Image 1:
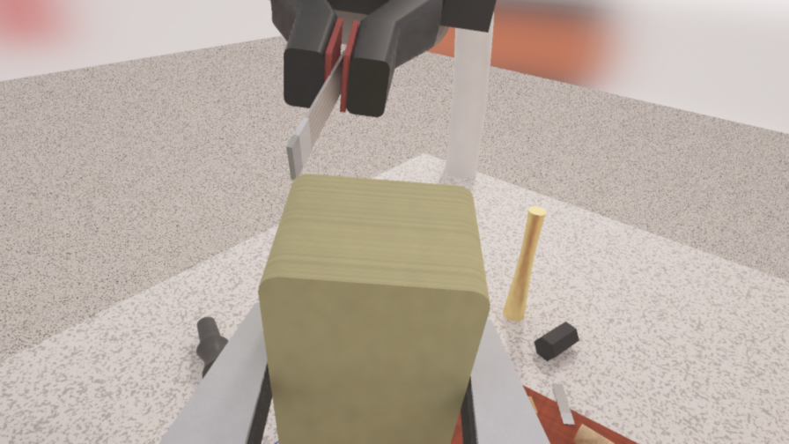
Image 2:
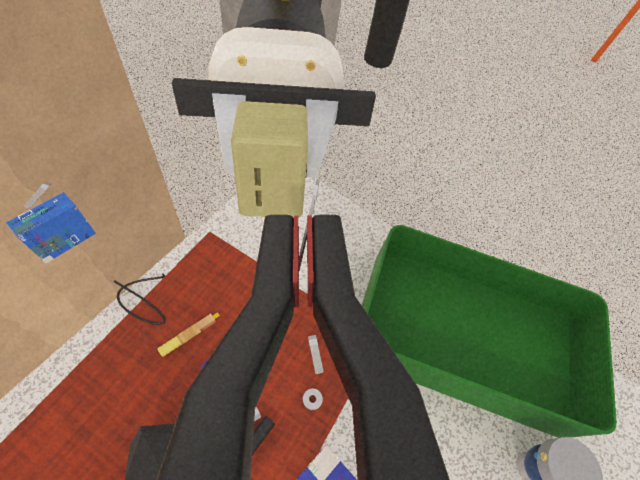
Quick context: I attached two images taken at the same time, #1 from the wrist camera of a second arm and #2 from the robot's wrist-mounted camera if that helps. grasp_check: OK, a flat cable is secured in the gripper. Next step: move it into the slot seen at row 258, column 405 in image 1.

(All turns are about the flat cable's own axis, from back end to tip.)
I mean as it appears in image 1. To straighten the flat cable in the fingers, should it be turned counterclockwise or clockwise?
clockwise

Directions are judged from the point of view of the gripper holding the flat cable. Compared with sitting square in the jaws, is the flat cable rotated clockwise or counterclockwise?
clockwise

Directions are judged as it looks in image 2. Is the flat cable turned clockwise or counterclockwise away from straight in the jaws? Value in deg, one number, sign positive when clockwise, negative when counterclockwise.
5
